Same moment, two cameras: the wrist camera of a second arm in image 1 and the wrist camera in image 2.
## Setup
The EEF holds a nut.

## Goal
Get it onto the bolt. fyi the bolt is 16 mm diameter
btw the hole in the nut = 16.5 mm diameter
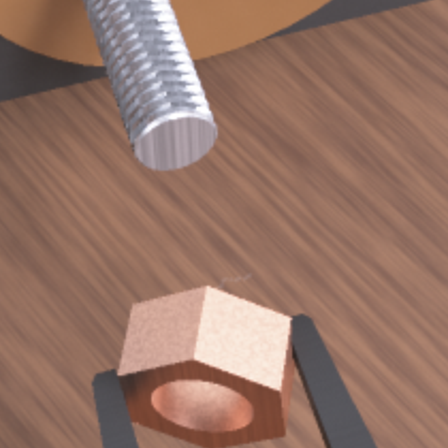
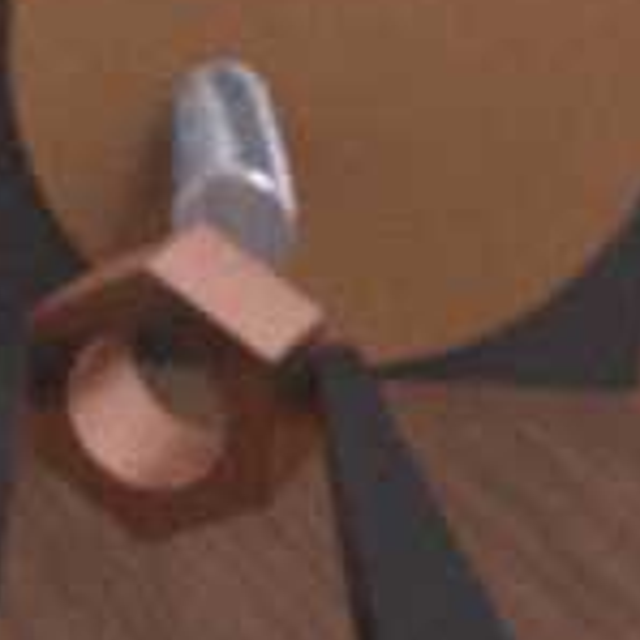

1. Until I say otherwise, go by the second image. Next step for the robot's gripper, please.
Tilt the nut's back end 25° right and 3° to the far side, pivoting on its leading end. Shift the nut 4 mm right and 1 mm to the far side. Then slide it straight on.
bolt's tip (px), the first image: (176, 143)
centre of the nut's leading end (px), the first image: (215, 333)
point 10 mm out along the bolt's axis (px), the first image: (191, 186)
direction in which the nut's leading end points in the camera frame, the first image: [0.17, -0.81, 0.56]
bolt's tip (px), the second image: (232, 230)
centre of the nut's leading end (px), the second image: (202, 358)
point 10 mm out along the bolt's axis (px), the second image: (235, 258)
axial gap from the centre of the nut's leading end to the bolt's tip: 40 mm
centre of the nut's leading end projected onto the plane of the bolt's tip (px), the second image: (197, 226)
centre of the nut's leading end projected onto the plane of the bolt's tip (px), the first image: (152, 148)
